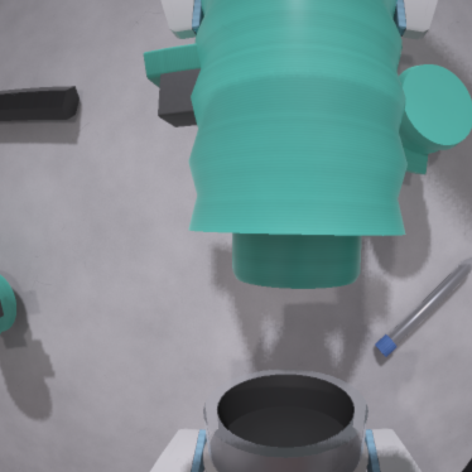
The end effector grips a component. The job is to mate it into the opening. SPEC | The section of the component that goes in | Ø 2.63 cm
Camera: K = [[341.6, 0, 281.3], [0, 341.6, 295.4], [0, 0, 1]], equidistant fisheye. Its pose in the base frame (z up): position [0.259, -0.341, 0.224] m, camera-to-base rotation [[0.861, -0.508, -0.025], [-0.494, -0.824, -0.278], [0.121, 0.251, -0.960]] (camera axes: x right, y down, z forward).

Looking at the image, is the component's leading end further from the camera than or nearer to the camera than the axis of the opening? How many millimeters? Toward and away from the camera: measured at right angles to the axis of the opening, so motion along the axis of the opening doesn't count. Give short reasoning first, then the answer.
Leading end at (296, 276), opening at (285, 404)
Gap along the axis ≈ 27.3 mm
Pushed straight in, it lands at (295, 391)
Its miss has a component of 12.9 px further from the camera
Scale that way ≈ 2.24 px/mm
Offset = 12.9 / 2.24 = 5.8 mm
Answer: 5.8 mm further

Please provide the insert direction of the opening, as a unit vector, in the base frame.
[-0.49, -0.87, 0.02]

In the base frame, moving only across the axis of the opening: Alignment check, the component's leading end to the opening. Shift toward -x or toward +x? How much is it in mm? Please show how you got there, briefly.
Move to the right ≈ -2.1 mm, along [0.86, -0.49, 0.15]
Move further from the camera ≈ -5.7 mm, along [0.12, -0.09, -0.99]
x: -2.1 × 0.86 + -5.7 × 0.12 = -2.5 mm
Answer: 2.5 mm -x

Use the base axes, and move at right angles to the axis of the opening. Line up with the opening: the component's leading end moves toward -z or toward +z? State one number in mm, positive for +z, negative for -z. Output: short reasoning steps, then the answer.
Move to the right ≈ -2.1 mm, along [0.86, -0.49, 0.15]
Move further from the camera ≈ -5.7 mm, along [0.12, -0.09, -0.99]
z: -2.1 × 0.15 + -5.7 × -0.99 = 5.3 mm
Answer: 5.3

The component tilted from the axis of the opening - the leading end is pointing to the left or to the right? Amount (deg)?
1 deg left

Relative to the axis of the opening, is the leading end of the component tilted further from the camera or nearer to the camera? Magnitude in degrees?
0 deg

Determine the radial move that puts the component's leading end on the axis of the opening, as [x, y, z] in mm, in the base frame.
[-2.5, 1.5, 5.4]

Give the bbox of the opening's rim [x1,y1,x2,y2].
[216, 374, 354, 446]

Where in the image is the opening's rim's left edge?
(218, 402)

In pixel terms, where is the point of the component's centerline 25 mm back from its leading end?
(298, 155)

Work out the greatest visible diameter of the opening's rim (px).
138

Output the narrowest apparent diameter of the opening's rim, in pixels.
73

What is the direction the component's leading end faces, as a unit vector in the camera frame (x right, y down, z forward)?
[-0.01, 0.97, 0.23]
